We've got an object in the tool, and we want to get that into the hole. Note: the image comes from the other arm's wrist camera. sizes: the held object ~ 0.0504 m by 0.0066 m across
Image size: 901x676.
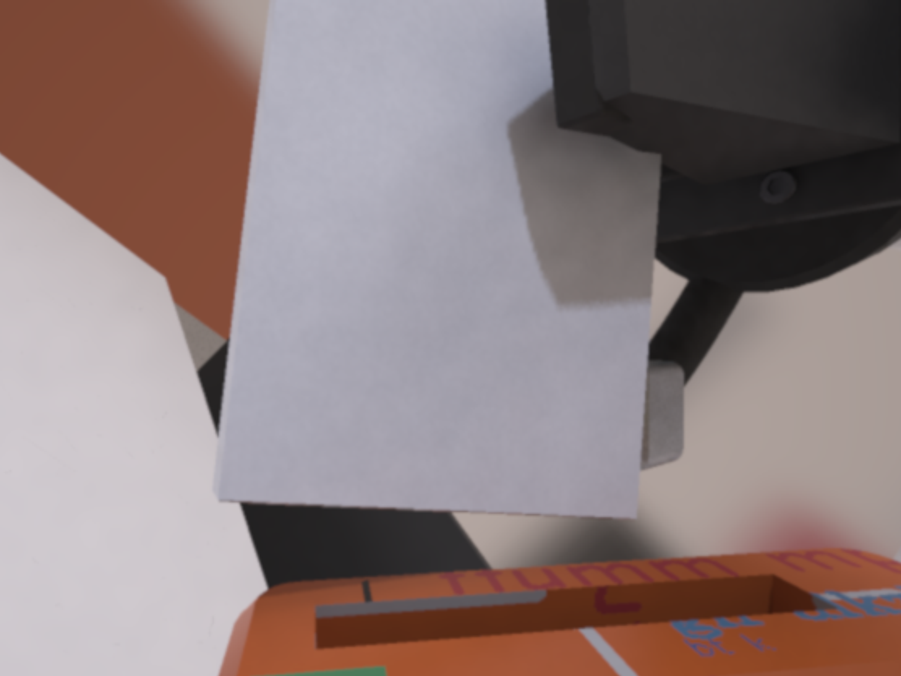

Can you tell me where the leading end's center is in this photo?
(443,507)

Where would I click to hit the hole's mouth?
(572,607)

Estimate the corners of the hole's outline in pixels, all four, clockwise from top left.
(315,605), (773,574), (839,608), (314,649)

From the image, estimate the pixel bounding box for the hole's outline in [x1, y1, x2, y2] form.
[314, 574, 839, 649]

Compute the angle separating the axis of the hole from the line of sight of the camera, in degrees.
65 deg

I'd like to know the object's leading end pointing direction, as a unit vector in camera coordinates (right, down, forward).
[-0.10, 0.99, -0.07]

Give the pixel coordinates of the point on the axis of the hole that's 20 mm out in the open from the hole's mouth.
(574,414)

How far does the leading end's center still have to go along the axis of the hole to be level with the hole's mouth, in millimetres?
8.5 mm

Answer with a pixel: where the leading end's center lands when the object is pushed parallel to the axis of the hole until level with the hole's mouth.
(444,579)

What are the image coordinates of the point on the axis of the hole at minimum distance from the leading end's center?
(573,526)

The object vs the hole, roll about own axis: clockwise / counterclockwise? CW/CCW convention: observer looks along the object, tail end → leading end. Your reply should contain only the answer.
Counterclockwise

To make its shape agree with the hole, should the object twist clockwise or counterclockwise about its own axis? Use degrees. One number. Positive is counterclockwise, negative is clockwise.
-14

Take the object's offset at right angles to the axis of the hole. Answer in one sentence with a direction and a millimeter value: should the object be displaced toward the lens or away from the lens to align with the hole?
It should be displaced 4.8 mm toward the lens.

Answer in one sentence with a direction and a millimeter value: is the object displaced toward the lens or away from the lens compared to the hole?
It is displaced 4.8 mm away from the lens.

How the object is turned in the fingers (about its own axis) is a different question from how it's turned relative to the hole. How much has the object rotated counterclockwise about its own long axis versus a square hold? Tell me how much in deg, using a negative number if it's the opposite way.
-23

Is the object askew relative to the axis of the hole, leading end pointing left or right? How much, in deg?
Left, 5 deg

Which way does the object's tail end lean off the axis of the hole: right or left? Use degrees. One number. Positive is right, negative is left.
5

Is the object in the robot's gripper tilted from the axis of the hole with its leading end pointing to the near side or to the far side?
Near side

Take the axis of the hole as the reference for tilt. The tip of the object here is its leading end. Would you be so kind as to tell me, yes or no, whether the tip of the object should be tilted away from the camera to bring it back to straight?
Yes
